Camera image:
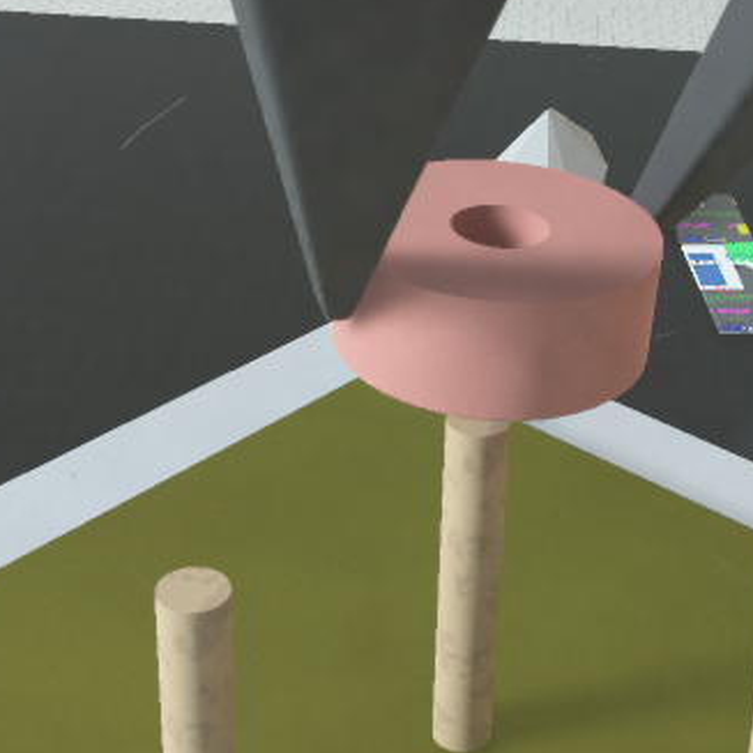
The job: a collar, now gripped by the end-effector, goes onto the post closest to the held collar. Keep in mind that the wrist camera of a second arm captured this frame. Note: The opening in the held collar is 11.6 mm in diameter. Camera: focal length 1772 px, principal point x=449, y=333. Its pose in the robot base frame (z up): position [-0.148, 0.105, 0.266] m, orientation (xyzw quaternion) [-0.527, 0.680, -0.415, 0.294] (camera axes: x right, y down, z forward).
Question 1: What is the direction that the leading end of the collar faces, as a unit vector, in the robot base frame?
[0.01, 0.03, -1.00]
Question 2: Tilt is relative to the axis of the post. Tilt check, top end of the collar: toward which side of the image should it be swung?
Left
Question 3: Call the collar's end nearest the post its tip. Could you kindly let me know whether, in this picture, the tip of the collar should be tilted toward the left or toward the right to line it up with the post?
The tip should be tilted toward the right.
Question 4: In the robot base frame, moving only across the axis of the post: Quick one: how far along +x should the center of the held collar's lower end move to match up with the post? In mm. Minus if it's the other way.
1.5
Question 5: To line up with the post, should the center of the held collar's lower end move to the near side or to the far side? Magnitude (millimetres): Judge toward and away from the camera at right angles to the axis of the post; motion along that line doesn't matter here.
1.3 mm to the far side
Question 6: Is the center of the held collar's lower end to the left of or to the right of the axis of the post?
Right
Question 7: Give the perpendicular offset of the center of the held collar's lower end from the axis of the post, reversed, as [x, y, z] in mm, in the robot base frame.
[1.5, 0.3, 0.0]
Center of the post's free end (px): x=478, y=419
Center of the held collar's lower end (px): x=488, y=338
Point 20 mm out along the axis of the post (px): x=485, y=276
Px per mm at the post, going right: 8.0
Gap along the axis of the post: 12.2 mm
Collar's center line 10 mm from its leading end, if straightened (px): x=493, y=264
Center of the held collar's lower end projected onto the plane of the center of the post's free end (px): x=484, y=425
